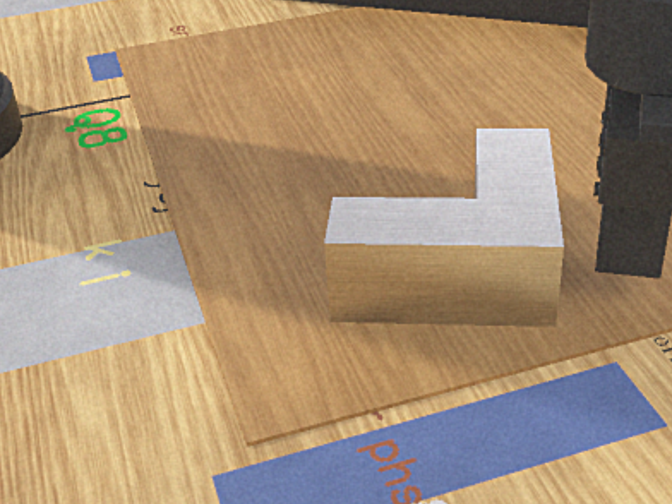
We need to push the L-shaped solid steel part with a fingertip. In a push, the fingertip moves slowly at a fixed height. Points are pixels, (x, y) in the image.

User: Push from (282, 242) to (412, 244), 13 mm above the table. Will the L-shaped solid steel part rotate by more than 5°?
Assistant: No.
